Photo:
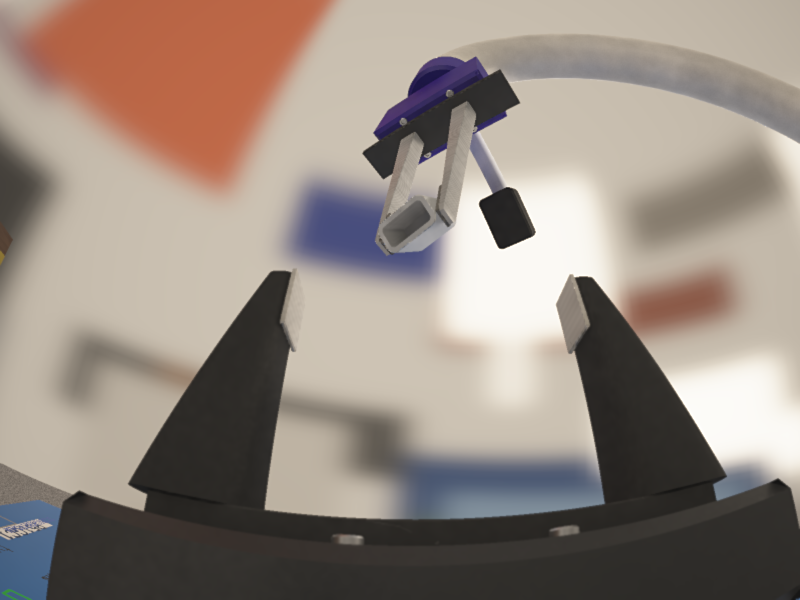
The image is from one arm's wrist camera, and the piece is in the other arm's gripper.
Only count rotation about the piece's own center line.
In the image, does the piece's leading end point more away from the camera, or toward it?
Toward

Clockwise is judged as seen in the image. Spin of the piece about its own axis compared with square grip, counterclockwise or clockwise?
Counterclockwise

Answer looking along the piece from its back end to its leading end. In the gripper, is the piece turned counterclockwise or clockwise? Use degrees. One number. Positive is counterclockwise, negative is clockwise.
-10.4

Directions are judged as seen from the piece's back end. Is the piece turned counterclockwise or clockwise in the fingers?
Clockwise

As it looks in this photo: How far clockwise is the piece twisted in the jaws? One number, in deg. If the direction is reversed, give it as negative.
-10.4
